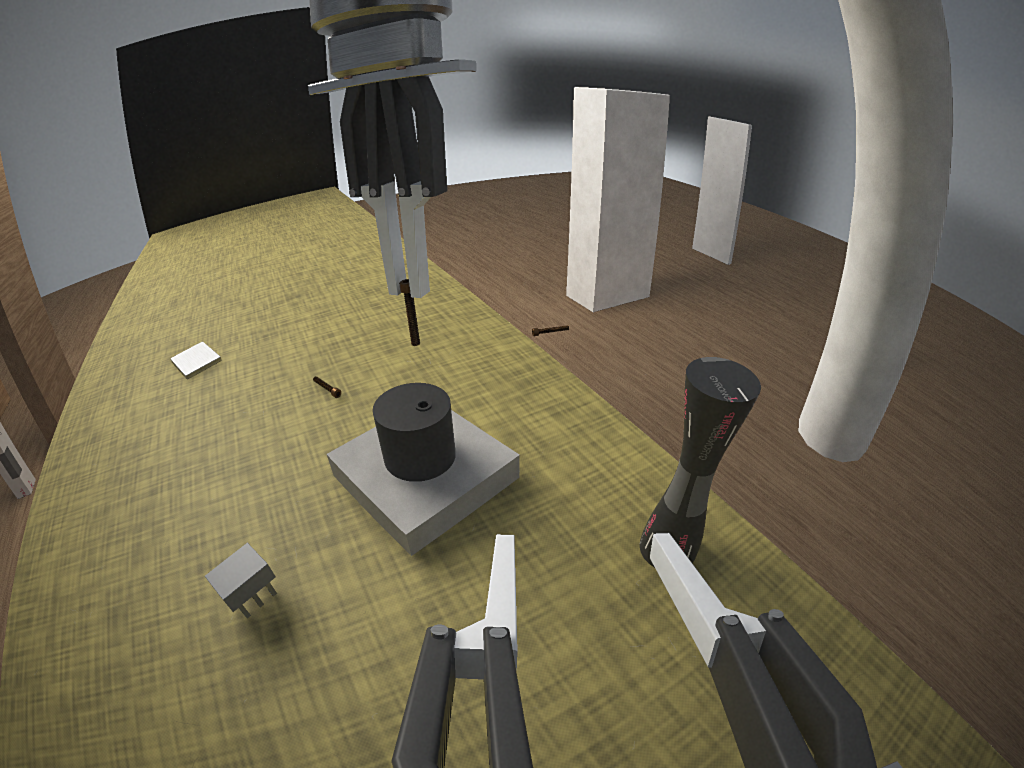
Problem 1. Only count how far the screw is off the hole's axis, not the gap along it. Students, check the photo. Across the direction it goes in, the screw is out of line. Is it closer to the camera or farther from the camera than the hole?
Farther
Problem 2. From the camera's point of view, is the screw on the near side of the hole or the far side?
The far side.
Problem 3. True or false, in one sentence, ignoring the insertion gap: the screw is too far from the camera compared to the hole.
True, it is too far from the camera.
